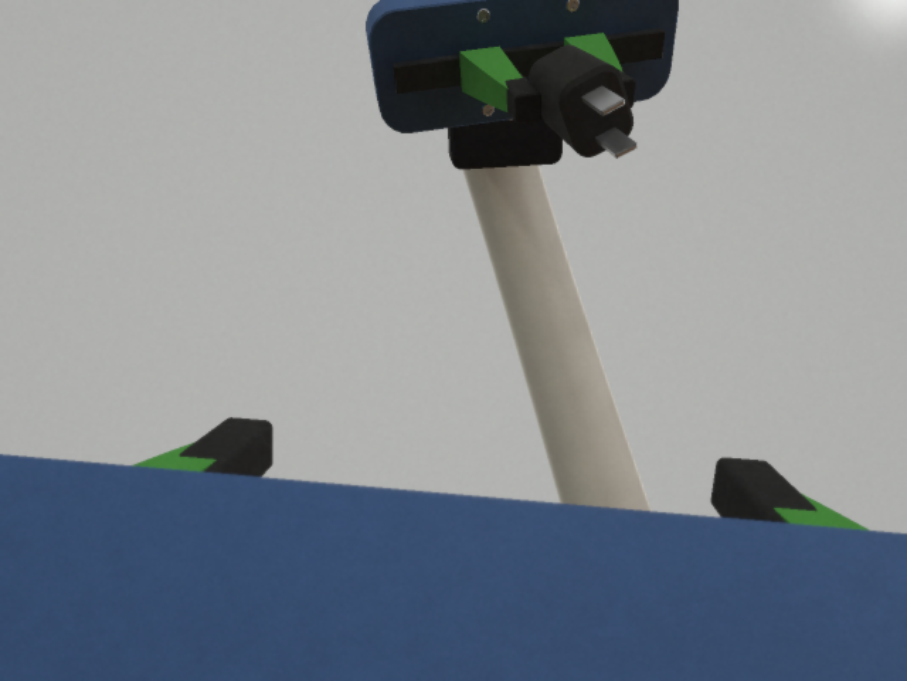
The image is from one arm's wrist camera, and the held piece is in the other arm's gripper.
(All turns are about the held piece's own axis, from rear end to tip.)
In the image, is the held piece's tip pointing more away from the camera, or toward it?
Toward

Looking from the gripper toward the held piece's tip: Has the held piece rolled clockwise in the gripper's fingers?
Yes
